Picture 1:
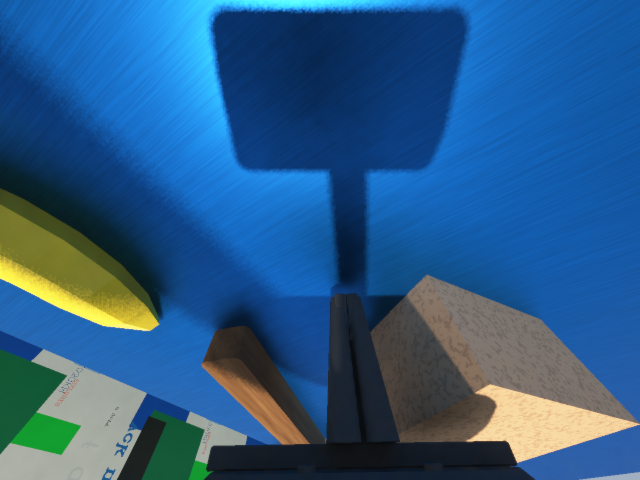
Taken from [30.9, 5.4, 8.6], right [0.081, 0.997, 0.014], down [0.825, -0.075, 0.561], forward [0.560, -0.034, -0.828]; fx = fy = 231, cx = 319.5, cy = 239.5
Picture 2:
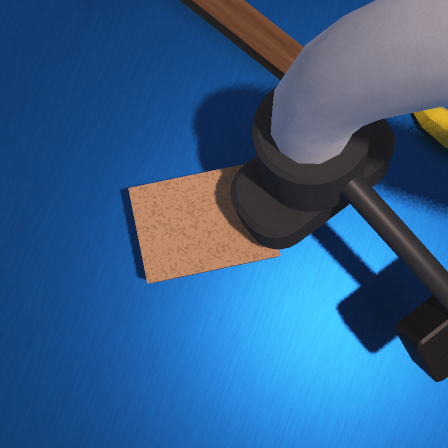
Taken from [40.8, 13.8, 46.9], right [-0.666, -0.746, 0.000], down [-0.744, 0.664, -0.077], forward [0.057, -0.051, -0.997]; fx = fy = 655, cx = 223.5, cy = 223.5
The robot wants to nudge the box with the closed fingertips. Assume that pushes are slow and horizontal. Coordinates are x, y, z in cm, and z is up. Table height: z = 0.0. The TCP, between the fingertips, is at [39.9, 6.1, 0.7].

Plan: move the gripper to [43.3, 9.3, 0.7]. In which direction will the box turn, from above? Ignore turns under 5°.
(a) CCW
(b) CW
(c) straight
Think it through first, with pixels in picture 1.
The push goes from [345, 298] to [401, 334].
In picture 1, it goes mostly right.
The center of mass is at [471, 373]. Projected to the push's height, it's at [453, 340].
The push's line passes below the center of mass.
Pushing right, below the center of mass, turns it counterclockwise.
Answer: a
